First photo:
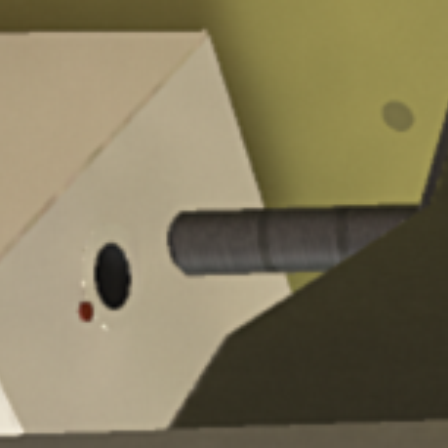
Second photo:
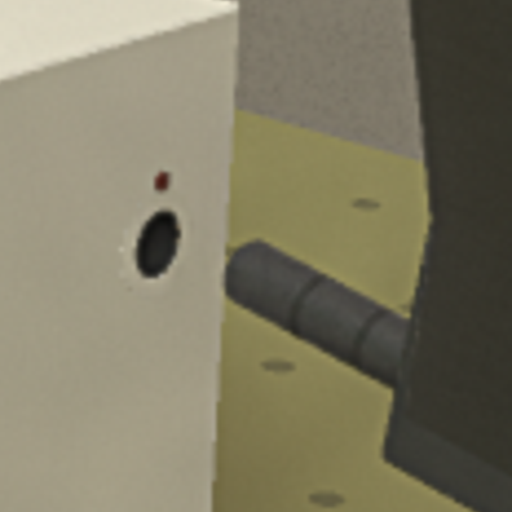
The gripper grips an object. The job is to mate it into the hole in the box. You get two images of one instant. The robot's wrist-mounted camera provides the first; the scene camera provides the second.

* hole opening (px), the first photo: x=112, y=276
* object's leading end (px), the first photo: x=175, y=243
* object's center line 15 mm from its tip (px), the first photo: x=329, y=239
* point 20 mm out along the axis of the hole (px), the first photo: x=303, y=279
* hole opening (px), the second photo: x=157, y=244
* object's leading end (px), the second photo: x=239, y=266
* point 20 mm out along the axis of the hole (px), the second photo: x=328, y=298
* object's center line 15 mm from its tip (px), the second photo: x=361, y=333
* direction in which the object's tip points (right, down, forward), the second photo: [-0.73, -0.35, 0.59]
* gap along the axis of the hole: 7.3 mm
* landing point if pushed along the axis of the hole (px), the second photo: x=178, y=247
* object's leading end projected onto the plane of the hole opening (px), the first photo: x=106, y=243
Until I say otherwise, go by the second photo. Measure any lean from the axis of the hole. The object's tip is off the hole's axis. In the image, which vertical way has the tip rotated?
Up
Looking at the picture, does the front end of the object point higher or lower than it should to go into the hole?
higher
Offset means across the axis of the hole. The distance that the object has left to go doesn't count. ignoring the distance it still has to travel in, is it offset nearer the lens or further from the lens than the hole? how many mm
further from the lens, 3.3 mm
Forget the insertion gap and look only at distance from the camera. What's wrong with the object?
Too far from the camera.
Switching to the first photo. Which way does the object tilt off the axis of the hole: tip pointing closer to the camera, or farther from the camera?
closer
